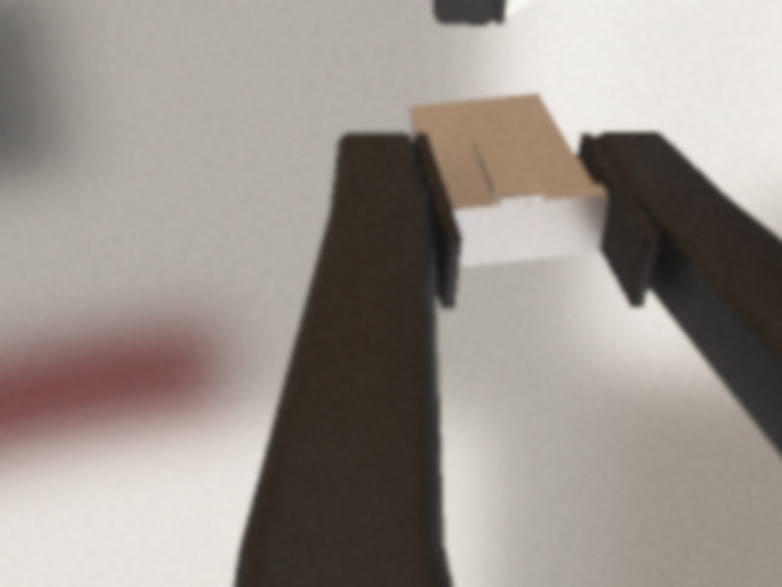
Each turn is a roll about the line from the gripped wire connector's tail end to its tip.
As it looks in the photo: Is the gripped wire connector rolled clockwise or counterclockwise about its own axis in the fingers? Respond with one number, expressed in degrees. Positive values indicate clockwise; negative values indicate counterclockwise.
-7
